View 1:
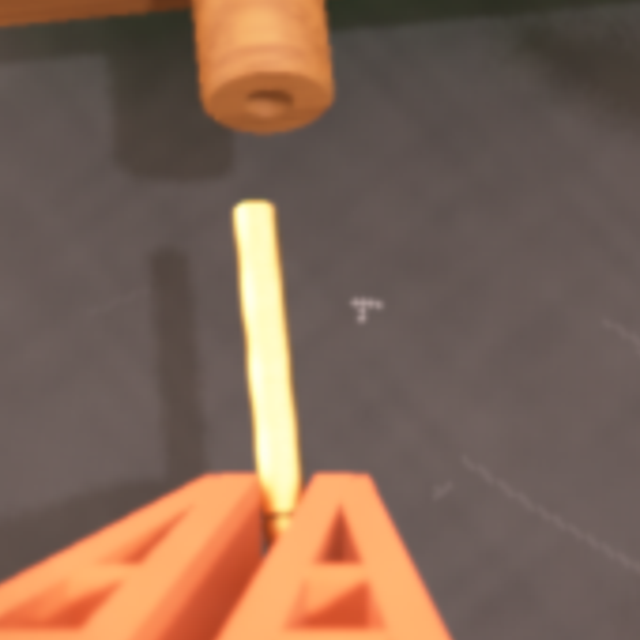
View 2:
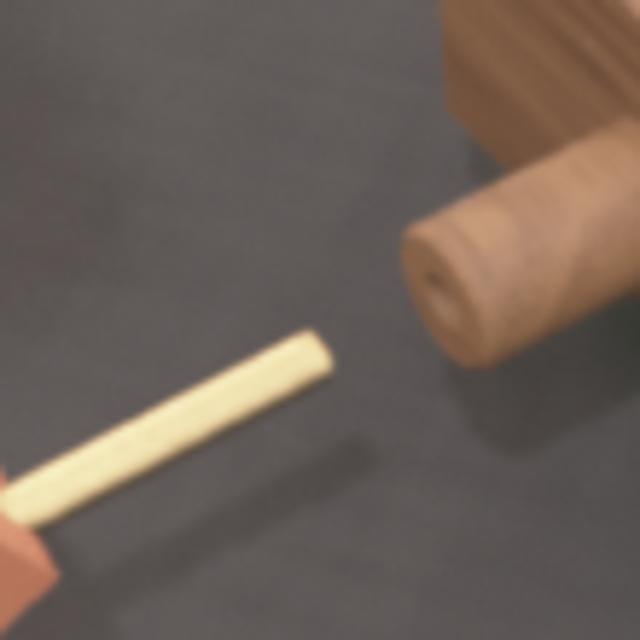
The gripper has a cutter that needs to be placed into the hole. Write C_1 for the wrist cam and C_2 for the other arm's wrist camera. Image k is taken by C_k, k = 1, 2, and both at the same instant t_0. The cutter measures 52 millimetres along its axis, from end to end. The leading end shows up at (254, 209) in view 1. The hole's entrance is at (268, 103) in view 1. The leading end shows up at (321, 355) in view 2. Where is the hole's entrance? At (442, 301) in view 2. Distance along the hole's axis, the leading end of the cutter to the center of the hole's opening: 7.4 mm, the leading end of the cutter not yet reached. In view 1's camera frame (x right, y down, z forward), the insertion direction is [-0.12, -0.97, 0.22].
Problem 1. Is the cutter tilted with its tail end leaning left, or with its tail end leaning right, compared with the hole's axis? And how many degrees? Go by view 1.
0°
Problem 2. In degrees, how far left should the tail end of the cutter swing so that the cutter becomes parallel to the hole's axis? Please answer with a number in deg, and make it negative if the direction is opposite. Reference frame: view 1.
0
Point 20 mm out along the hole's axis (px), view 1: (295, 362)
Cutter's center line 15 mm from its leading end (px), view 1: (274, 405)
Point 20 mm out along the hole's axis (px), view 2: (151, 455)
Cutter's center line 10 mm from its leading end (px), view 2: (175, 432)
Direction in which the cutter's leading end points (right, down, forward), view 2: [0.82, -0.42, 0.39]
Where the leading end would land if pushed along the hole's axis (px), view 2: (426, 300)
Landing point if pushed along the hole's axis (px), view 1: (245, 116)
